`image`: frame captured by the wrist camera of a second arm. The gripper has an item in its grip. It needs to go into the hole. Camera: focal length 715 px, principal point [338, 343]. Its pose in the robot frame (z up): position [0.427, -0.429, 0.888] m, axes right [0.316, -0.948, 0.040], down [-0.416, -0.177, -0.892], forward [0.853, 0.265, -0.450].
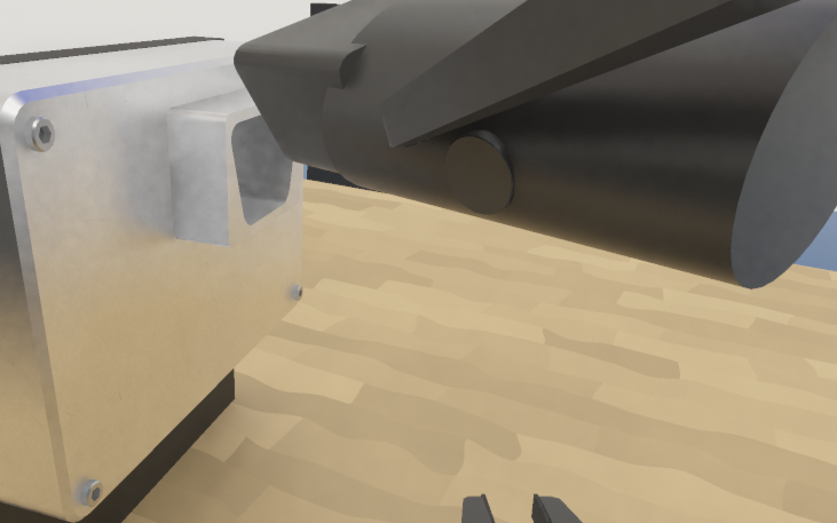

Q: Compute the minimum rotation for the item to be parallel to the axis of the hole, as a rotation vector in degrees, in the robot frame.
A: [2, 0, 30]
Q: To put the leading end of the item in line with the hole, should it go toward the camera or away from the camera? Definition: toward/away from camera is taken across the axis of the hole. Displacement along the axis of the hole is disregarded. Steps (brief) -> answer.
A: Tip at [322, 80], hole at [268, 164]
Gap along the axis ≈ 19.3 mm
Pushed straight in, it lands at [210, 71]
Its miss has a component of 62.3 px toward the camera
Scale that way ≈ 2.35 px/mm
Offset = 62.3 / 2.35 = 26.5 mm
Answer: Away
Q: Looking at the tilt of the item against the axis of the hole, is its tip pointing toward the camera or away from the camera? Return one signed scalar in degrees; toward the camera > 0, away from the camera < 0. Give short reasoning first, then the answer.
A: If it were straight, the item would be seen about 71° from end-on
It's seen about 41° from end-on
Its rear end leans 71 - 41 = 30° toward the camera, so its tip points away from the camera
Answer: -30
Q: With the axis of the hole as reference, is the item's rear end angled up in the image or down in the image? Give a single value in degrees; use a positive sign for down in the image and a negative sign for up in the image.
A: 3
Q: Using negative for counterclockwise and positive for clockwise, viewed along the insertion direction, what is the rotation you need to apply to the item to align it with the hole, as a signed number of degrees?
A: +15°
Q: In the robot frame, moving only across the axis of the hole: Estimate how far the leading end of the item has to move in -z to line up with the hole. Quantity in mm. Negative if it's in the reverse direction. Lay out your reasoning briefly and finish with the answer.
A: Move down in the image ≈ 15.1 mm, along [-0.19, 0.00, -0.98]
Move away from the camera ≈ 26.5 mm, along [0.98, 0.00, -0.19]
z: 15.1 × -0.98 + 26.5 × -0.19 = -19.8 mm
Answer: 19.8
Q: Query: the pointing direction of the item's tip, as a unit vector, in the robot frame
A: [0.49, 0.87, -0.03]
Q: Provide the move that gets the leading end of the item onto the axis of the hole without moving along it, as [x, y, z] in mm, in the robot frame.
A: [23.2, 0.0, -19.9]
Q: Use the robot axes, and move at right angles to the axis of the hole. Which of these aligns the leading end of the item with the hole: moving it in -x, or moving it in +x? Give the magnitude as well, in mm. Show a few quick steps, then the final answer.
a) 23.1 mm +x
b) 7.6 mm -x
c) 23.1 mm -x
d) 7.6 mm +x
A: Move down in the image ≈ 15.1 mm, along [-0.19, 0.00, -0.98]
Move away from the camera ≈ 26.5 mm, along [0.98, 0.00, -0.19]
x: 15.1 × -0.19 + 26.5 × 0.98 = 23.1 mm
Answer: a
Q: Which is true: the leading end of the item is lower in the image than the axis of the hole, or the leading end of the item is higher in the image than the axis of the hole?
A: Higher
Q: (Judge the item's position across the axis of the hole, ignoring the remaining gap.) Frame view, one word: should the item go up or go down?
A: down
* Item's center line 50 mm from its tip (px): [623, 118]
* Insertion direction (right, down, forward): [-0.95, -0.18, 0.27]
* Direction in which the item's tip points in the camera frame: [-0.67, -0.33, 0.67]
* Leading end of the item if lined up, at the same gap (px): [359, 175]
